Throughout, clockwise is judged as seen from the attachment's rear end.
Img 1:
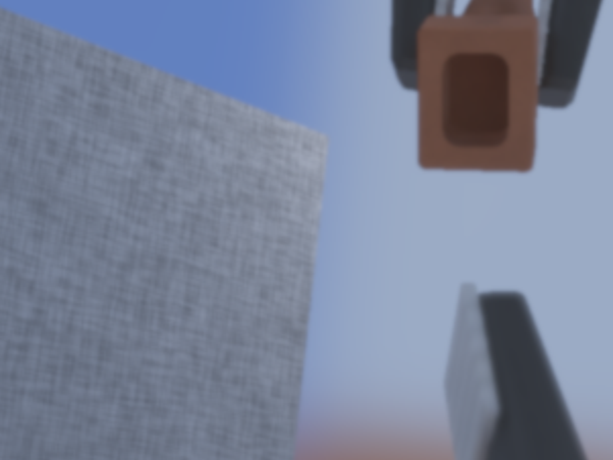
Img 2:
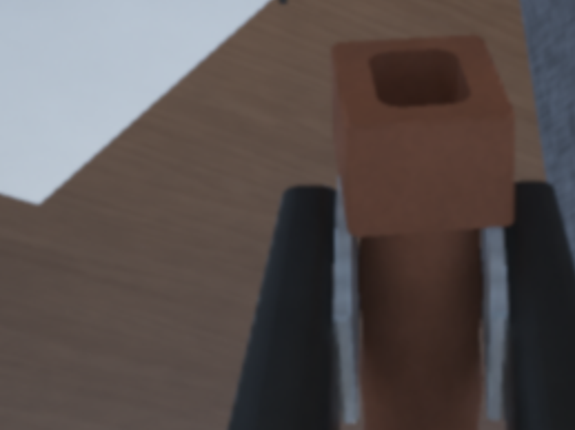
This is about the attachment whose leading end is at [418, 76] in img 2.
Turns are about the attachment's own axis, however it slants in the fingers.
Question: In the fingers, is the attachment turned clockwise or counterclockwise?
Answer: clockwise

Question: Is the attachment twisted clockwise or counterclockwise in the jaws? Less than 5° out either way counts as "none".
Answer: clockwise

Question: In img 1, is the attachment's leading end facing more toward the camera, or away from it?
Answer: toward
